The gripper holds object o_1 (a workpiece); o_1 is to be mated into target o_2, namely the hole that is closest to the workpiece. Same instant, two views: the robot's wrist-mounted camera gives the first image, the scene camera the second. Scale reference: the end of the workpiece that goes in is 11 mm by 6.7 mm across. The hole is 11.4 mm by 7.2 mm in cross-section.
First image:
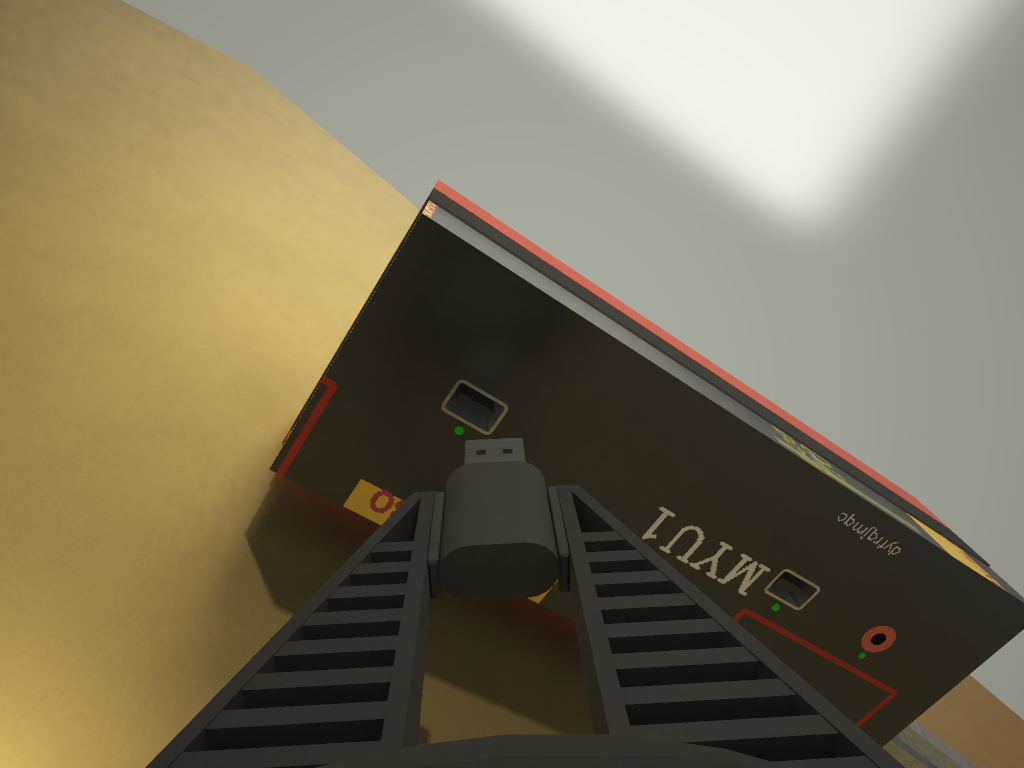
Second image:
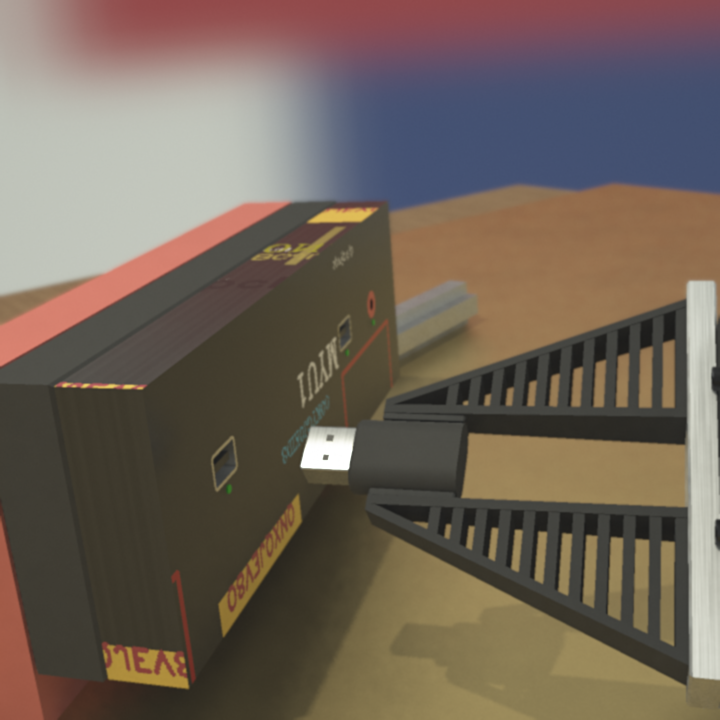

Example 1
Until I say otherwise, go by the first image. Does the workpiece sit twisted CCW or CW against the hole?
It sits twisted 35° CCW.
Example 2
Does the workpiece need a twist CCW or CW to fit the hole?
It needs a 35° twist CW.
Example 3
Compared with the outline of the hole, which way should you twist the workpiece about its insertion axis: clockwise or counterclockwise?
Twist it clockwise.
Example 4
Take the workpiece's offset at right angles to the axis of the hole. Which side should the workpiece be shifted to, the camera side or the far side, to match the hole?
The camera side, 1.0 mm.
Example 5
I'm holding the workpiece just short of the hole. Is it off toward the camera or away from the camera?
It's off away from the camera.
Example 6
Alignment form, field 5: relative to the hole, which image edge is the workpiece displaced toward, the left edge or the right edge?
Right edge
